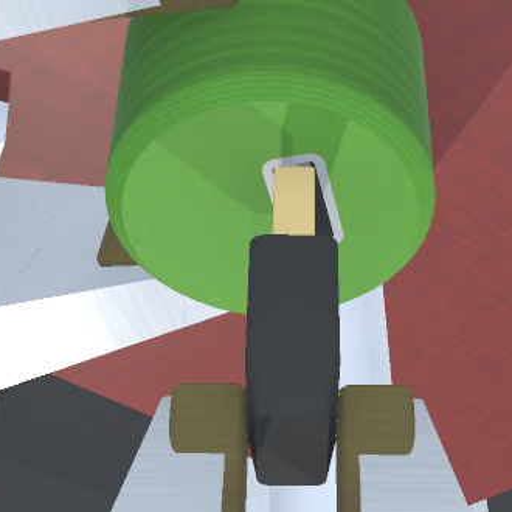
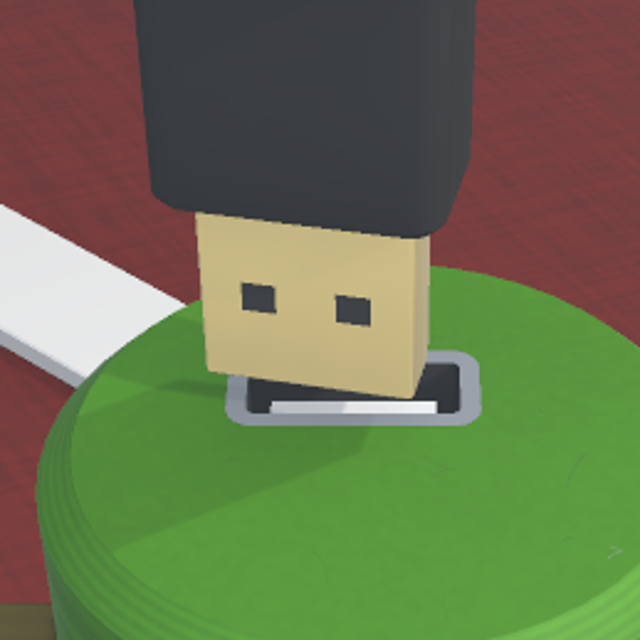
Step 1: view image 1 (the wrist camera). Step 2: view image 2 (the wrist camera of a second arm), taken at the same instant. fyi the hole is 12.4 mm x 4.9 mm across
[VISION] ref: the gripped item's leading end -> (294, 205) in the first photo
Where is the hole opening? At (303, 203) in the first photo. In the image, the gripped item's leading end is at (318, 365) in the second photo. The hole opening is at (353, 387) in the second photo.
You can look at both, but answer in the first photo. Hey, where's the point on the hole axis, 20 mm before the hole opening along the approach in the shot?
(303, 334)

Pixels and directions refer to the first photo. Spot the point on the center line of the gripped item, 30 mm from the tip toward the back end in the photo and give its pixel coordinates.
(292, 415)

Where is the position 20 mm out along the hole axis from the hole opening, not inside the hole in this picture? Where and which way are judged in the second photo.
(349, 74)

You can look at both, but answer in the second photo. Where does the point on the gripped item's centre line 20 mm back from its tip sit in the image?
(309, 41)

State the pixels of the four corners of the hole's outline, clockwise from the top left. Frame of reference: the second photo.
(249, 362), (459, 362), (461, 413), (245, 413)

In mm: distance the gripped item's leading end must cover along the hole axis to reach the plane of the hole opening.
2.2 mm

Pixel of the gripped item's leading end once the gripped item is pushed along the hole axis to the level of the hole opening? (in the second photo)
(318, 395)

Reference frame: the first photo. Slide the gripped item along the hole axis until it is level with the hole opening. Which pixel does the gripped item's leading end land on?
(294, 192)

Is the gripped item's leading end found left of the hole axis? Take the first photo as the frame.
yes

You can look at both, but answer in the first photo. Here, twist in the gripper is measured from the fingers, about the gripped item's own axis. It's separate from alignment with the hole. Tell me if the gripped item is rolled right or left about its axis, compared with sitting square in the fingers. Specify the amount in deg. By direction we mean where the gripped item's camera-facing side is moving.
0 degrees

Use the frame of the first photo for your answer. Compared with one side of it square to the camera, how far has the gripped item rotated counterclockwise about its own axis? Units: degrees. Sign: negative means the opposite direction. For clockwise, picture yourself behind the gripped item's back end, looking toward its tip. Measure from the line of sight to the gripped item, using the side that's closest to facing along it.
0

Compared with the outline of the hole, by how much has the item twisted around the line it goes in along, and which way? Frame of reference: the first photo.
Clockwise, 13°.

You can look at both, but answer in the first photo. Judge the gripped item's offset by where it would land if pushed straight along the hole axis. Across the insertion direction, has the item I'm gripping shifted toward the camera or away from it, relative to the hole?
It has shifted toward the camera.

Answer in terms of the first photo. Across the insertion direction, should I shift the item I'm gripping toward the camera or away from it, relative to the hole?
I should shift it away from the camera.

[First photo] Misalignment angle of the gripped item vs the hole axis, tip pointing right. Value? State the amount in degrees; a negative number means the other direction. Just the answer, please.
0

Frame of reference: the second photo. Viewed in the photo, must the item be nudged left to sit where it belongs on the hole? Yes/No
No
